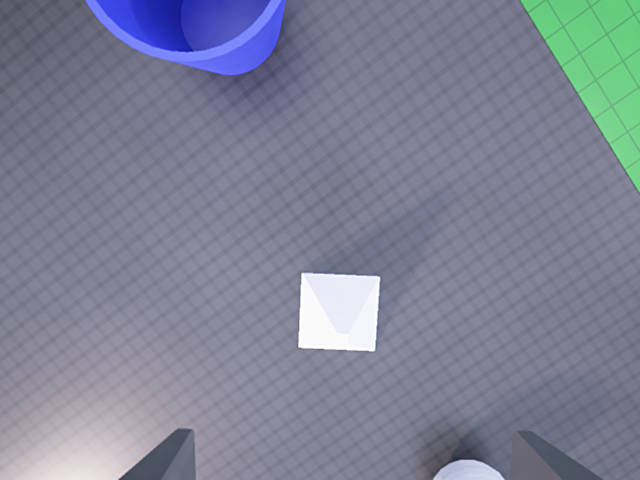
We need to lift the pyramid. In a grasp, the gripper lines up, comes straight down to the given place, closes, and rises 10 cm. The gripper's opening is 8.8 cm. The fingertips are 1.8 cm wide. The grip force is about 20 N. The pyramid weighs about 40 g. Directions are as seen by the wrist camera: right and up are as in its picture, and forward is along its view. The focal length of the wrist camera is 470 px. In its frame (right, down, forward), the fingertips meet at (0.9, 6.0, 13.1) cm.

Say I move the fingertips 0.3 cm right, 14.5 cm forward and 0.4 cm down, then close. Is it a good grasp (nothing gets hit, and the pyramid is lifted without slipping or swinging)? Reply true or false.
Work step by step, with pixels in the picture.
Open fingertips: (266, 349) and (416, 350)
Their height above the table: 2.9 cm
Way in: clear.
The fingers overlap it by 1.6 cm from their tips.
Width at the pads: 2.2 cm
Once gripped, the pads press on it about 25° from head-on.
Weight: about 40 g
Center of mass: (339, 319), 0.8 cm horizontally from the middle of where it's gripped
The pads can hold that.
Answer: true
